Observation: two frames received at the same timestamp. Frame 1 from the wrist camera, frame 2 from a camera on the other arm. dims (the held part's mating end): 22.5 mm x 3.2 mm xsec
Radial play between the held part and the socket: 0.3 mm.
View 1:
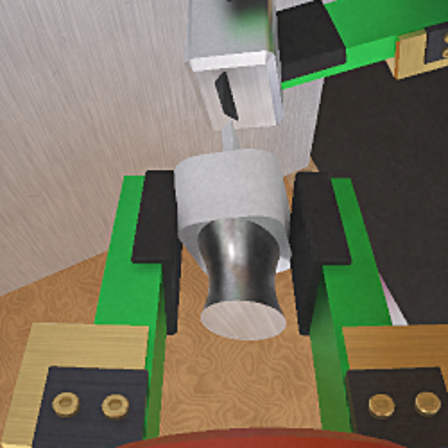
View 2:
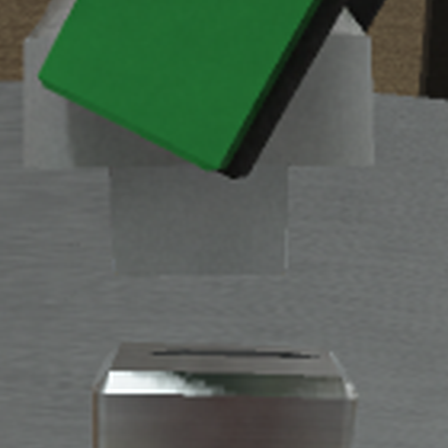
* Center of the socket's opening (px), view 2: [235, 353]
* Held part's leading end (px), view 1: [232, 141]
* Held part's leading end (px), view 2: [199, 273]
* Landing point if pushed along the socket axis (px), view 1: [232, 107]
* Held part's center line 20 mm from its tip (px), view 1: [237, 209]

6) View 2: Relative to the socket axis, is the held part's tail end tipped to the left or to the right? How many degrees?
1° left

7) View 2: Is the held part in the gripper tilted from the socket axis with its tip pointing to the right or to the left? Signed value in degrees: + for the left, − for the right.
-1

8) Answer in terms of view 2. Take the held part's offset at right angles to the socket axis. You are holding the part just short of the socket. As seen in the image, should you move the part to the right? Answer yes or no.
Yes
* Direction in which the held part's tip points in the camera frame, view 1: [-0.04, -0.93, 0.36]
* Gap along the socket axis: 10.9 mm

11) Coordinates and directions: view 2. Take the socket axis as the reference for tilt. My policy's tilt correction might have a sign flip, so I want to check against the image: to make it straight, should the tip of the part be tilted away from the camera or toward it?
The tip should be tilted toward the camera.

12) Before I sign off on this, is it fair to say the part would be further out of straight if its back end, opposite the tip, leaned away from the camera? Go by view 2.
No
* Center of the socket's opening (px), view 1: [226, 97]
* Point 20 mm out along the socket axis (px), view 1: [226, 162]
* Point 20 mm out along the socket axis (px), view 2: [238, 205]
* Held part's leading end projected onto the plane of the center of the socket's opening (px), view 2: [198, 353]

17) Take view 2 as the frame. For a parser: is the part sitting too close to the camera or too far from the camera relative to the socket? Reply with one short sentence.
It is too close to the camera.

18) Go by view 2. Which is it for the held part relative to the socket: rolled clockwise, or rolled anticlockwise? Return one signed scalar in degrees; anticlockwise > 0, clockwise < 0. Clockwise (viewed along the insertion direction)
2
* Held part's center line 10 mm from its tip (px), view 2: [199, 198]

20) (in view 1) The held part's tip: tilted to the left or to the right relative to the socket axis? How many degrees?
3° left
